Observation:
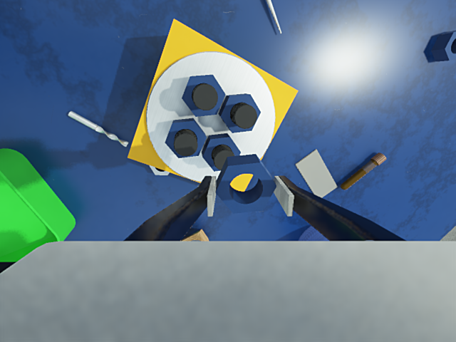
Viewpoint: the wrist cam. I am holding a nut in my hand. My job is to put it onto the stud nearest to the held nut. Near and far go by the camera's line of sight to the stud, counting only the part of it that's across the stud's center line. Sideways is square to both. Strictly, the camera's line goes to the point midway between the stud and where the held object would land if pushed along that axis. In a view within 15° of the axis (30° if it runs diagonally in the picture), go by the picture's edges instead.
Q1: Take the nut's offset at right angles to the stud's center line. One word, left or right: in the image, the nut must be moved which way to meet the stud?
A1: left

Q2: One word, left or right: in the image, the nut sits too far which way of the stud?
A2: right

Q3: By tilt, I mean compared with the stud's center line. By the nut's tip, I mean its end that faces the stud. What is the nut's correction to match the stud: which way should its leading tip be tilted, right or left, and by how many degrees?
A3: Left, 7.2 degrees
